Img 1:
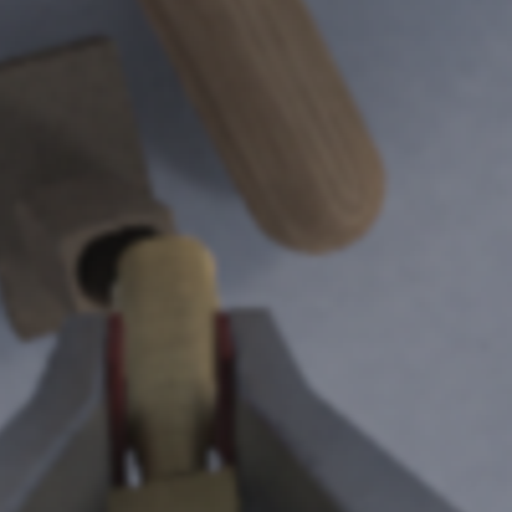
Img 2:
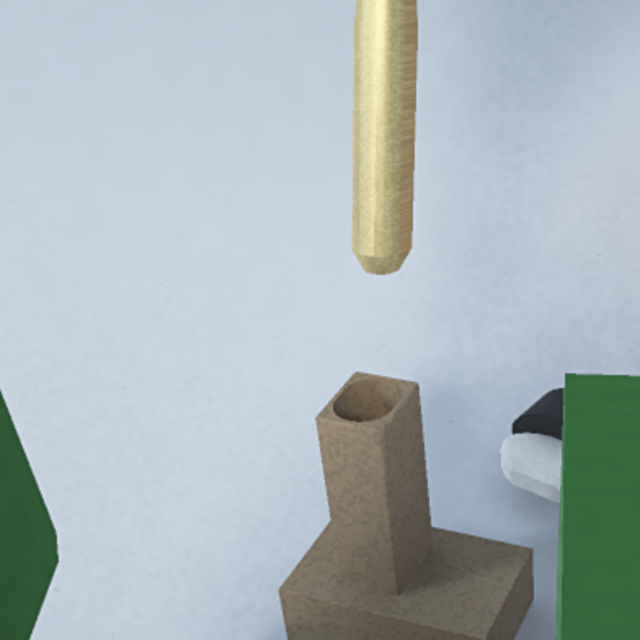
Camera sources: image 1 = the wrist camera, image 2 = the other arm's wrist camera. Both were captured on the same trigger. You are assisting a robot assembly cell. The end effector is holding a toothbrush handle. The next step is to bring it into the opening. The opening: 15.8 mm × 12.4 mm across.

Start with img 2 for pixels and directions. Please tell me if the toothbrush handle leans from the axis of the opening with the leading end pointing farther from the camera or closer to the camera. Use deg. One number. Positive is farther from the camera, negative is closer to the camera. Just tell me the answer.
-11.7
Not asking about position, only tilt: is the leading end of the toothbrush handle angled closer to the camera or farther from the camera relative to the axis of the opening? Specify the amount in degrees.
11.7° closer
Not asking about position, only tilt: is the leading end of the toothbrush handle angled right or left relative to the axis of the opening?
left
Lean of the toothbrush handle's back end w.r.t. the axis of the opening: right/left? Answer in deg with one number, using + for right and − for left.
+6.8
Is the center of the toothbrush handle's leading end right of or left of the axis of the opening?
right
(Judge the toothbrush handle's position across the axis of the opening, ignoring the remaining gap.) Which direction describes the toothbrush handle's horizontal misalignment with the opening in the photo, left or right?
Right
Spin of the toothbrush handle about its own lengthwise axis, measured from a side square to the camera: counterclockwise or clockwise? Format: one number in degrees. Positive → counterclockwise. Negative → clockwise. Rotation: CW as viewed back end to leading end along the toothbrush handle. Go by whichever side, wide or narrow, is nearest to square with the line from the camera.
-27.4
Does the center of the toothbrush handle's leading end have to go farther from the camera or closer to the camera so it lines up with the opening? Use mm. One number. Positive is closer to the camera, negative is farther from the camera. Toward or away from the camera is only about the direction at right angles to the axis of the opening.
-3.3
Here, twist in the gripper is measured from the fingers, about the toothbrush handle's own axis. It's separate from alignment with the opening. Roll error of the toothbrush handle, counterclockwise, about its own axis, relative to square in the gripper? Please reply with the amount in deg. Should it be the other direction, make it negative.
+9.5
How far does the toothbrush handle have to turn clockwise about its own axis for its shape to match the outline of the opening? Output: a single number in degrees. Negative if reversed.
-1.9
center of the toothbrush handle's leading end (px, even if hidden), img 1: (165, 264)
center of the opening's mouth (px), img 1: (125, 267)
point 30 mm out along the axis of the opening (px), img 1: (174, 308)
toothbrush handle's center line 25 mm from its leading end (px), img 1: (167, 314)
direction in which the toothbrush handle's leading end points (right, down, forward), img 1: [-0.03, -0.18, 0.98]
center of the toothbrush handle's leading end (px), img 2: (382, 269)
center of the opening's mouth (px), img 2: (368, 399)
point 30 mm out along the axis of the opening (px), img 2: (352, 265)
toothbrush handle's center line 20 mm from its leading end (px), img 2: (383, 159)
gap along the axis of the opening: 30.2 mm
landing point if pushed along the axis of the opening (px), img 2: (396, 405)
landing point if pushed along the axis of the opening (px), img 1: (117, 227)
